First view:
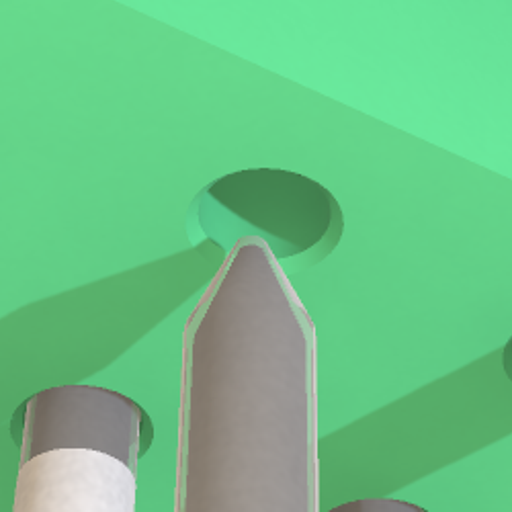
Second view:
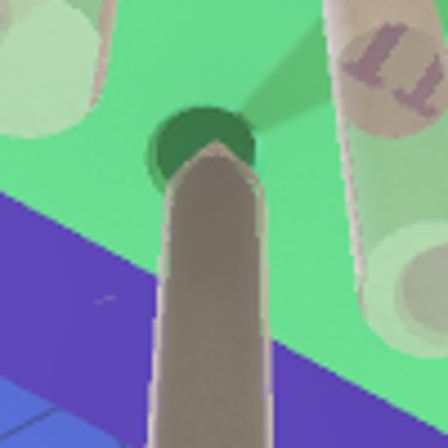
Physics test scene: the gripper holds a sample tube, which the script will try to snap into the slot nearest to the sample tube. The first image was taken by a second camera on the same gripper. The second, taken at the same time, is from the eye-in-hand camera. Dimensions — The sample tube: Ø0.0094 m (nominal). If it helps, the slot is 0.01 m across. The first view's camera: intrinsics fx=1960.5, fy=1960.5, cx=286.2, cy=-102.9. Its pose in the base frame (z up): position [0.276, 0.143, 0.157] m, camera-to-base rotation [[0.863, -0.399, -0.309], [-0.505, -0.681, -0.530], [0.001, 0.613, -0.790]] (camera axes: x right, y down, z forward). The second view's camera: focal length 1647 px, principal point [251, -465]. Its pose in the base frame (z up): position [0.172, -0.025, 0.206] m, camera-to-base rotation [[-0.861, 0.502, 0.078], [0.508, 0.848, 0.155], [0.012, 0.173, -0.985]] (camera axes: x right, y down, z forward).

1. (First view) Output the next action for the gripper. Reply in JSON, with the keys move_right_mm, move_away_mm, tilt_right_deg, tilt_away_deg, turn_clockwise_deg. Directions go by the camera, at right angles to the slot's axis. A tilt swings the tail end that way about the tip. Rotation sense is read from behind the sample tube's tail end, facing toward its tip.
{"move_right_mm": 0.9, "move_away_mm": -1.2, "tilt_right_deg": 0, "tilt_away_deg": 0, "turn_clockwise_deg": 0}

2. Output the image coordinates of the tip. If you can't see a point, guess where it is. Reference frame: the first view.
[251, 245]

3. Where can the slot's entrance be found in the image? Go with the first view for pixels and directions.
[264, 224]

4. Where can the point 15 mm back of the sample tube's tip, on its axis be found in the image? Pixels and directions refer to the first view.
[248, 411]

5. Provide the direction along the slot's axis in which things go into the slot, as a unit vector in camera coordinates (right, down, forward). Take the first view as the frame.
[0.00, -0.61, 0.79]

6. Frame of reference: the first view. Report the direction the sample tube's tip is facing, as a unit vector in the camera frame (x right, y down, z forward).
[0.00, -0.61, 0.79]

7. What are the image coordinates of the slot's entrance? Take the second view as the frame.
[205, 157]

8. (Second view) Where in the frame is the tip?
[215, 152]

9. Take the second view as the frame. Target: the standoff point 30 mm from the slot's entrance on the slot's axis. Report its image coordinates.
[200, 360]

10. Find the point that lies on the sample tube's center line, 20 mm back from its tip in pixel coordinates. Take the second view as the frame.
[213, 278]

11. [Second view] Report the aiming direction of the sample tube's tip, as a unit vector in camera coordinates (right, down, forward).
[-0.01, -0.17, 0.98]

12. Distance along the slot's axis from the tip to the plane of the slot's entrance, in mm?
1 mm

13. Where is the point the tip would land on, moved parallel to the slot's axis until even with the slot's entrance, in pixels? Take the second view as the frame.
[215, 146]

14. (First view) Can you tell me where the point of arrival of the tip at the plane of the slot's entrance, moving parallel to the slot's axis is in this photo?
[251, 234]
